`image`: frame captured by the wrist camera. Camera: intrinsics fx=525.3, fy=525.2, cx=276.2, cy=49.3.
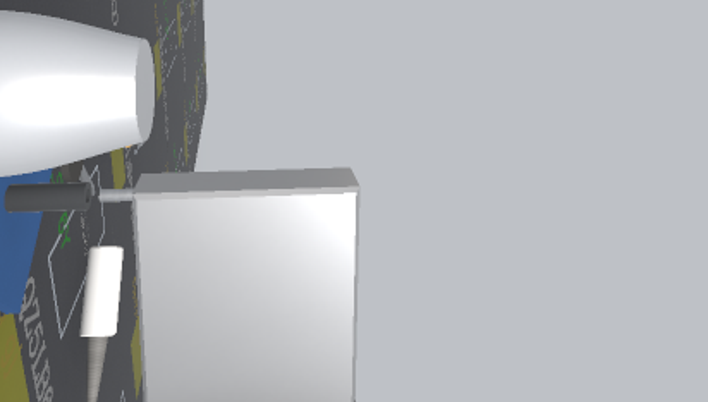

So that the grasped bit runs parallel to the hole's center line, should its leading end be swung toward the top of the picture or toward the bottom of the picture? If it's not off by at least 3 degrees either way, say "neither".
neither
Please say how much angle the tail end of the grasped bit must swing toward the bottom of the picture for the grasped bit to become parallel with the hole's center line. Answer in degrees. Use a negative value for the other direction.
0
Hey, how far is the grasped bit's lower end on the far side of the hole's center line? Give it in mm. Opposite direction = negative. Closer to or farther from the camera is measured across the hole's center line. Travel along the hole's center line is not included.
0.0
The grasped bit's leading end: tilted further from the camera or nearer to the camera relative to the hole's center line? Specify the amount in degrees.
Can't tell exactly from this view: probably between 6 degrees nearer and 26 degrees further. A closer look or another angle would help.
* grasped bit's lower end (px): (99, 195)
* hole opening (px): (87, 195)
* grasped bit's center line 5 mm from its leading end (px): (114, 195)
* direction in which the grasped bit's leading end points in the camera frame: [-1.00, 0.01, -0.05]
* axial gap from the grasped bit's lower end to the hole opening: 3.9 mm
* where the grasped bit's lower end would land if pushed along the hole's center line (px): (87, 195)
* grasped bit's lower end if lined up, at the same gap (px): (99, 195)
